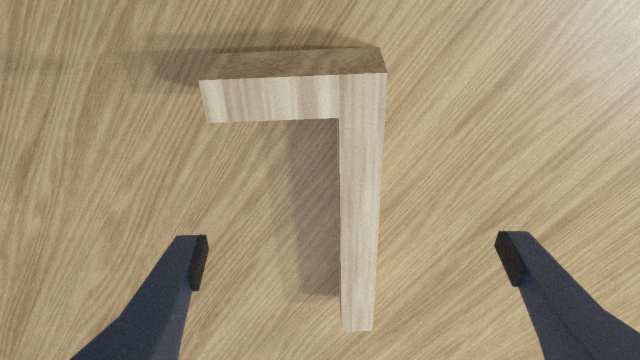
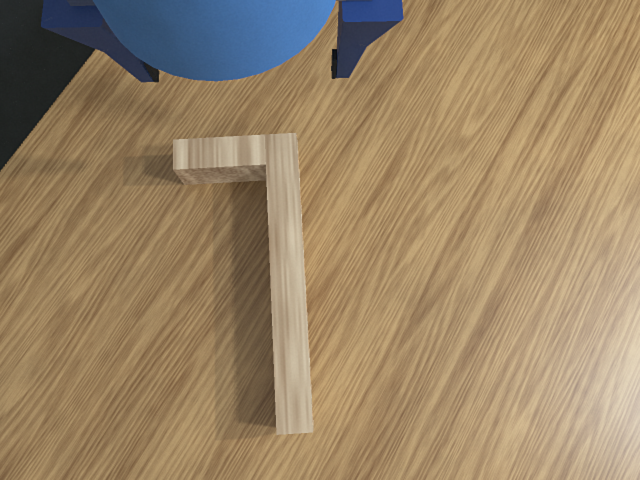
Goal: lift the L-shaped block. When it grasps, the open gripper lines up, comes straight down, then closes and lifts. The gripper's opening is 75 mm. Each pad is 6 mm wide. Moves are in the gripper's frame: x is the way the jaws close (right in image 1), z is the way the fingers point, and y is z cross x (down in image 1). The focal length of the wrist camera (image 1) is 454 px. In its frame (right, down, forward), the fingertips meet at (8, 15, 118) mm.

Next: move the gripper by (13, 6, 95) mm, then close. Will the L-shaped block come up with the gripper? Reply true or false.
false

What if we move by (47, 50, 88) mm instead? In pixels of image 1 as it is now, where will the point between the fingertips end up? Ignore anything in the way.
(431, 182)
